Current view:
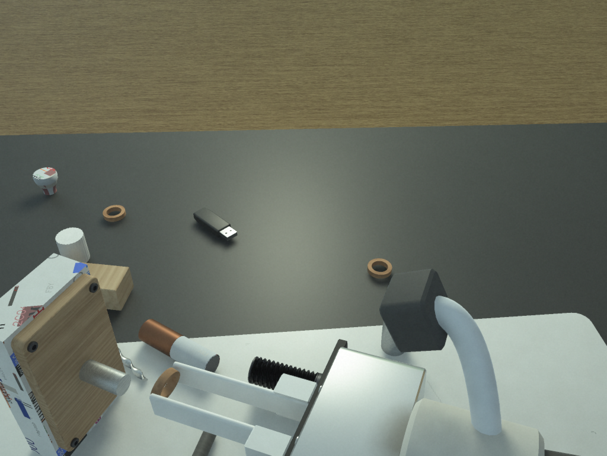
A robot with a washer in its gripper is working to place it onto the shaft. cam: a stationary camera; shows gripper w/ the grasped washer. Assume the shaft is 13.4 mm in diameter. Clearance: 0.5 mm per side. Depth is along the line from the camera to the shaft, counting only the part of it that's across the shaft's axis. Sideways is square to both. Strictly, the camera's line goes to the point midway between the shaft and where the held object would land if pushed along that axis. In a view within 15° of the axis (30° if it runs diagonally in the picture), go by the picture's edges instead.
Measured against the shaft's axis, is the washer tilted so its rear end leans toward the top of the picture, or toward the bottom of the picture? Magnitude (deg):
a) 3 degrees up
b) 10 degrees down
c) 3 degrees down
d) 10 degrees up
b
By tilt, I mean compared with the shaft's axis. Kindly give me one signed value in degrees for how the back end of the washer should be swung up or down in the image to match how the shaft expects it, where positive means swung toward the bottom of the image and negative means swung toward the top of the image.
-10°
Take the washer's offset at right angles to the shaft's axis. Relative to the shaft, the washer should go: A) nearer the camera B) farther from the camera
A
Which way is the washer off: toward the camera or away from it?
Away from the camera, 4 mm.
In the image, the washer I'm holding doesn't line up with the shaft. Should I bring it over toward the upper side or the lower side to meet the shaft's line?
lower
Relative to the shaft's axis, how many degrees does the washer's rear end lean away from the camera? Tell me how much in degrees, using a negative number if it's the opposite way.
6
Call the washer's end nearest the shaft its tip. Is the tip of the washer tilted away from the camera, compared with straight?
No
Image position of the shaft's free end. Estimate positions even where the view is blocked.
[123, 385]
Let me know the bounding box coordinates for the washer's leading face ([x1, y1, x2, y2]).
[150, 367, 173, 399]
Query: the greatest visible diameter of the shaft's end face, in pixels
24 px
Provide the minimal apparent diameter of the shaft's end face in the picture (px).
11 px
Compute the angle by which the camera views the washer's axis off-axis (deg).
70 degrees
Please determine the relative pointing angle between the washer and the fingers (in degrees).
17 degrees
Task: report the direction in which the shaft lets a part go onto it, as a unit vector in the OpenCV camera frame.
[-0.91, -0.25, 0.32]
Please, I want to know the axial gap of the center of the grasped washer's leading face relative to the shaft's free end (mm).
20 mm
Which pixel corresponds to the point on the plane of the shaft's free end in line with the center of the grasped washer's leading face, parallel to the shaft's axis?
[134, 371]
